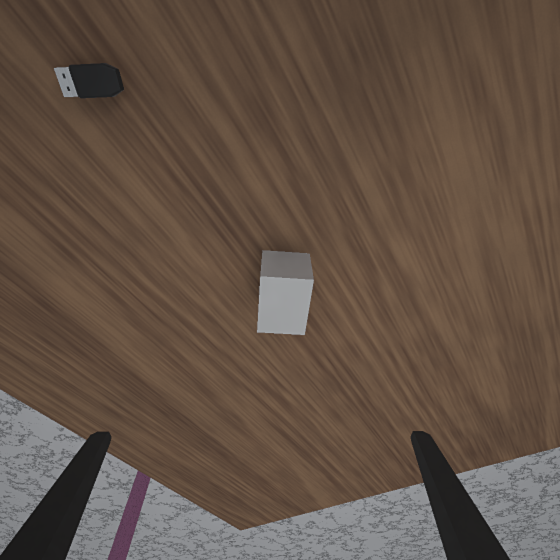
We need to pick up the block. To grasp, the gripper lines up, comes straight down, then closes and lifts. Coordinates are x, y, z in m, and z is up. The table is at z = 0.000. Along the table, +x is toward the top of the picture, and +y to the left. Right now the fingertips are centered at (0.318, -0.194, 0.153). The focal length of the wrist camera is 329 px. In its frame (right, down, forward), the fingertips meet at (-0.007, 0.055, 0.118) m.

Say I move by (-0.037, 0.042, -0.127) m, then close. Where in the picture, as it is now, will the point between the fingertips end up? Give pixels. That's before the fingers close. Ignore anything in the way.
(214, 299)

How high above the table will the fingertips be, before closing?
0.026 m

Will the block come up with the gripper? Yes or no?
No
